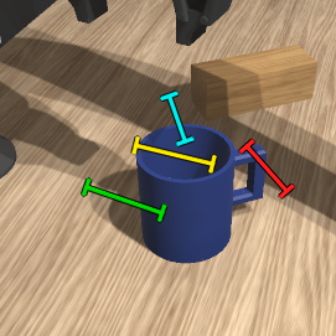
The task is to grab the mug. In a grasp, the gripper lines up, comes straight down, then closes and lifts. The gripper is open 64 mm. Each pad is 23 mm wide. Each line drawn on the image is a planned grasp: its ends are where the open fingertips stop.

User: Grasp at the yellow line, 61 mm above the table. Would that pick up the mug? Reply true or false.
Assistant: false
